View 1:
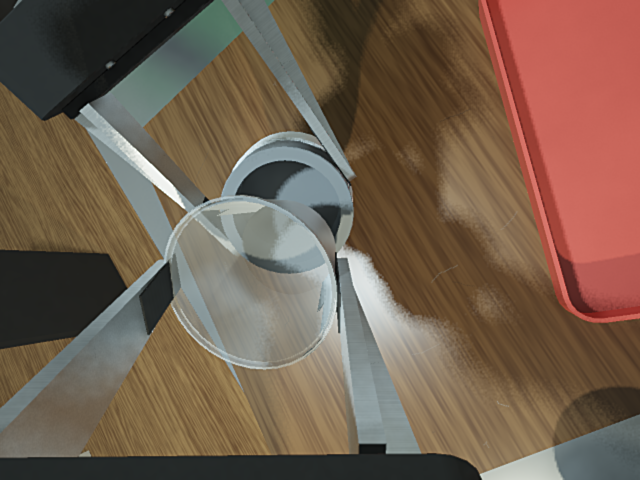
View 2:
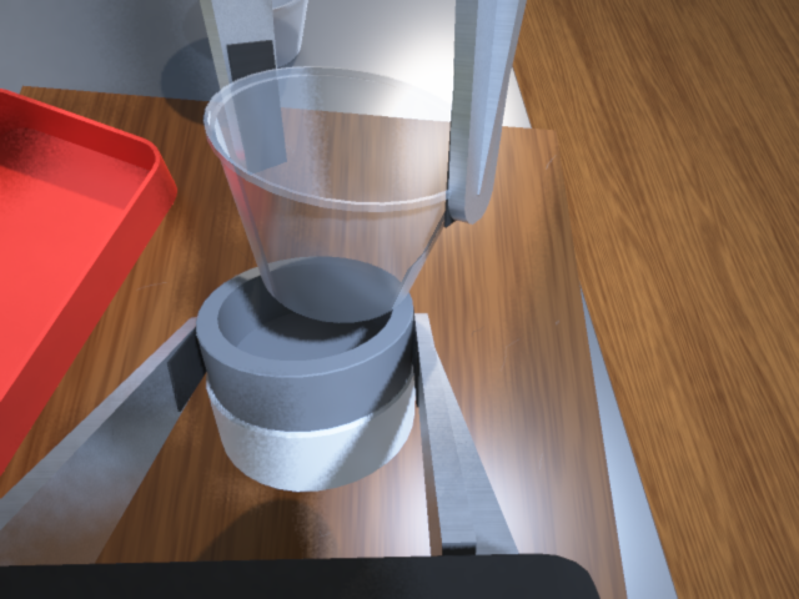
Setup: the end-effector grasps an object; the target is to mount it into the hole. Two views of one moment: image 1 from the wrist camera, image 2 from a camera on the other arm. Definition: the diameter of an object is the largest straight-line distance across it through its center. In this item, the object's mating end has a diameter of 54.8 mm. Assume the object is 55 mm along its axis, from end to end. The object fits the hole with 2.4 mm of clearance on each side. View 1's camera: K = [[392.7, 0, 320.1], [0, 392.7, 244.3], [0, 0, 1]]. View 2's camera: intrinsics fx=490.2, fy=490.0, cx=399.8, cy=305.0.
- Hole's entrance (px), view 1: (286,214)
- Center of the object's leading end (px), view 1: (287,249)
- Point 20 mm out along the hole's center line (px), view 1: (283,227)
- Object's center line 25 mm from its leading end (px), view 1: (270,264)
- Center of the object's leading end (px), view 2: (338,266)
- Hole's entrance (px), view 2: (307,305)
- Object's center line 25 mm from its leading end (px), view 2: (343,209)
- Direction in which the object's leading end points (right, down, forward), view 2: [-0.15, 0.68, 0.71]
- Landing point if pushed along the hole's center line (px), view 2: (339,283)
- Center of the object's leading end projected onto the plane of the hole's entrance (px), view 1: (288,244)

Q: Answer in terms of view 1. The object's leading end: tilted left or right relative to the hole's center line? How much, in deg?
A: 15 degrees right

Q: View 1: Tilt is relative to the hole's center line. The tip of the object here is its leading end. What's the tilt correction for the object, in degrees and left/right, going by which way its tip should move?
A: 15° left

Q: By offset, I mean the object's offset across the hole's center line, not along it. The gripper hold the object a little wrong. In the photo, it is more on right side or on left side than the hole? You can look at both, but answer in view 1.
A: Right side

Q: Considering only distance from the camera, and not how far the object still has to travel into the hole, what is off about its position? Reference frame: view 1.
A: It is too far from the camera

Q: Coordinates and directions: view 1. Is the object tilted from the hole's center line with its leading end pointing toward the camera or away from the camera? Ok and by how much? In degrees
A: 2 degrees away
